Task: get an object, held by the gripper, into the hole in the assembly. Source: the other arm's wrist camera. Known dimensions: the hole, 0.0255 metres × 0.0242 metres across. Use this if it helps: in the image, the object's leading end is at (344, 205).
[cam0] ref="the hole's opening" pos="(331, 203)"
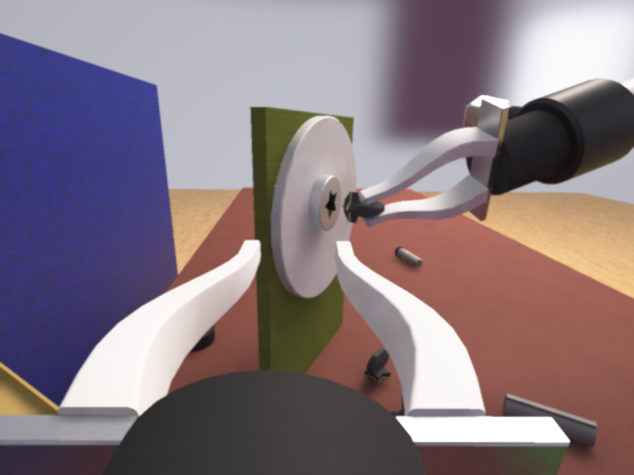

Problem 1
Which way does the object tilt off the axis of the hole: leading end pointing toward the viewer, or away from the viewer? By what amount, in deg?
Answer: 0 degrees
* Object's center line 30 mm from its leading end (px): (381, 209)
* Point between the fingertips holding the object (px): (362, 210)
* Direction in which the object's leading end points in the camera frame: [-0.90, -0.15, 0.40]
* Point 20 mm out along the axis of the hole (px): (354, 206)
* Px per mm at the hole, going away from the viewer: 0.5
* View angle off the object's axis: 70 degrees
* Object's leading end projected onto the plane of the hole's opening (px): (331, 203)
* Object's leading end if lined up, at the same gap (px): (344, 205)
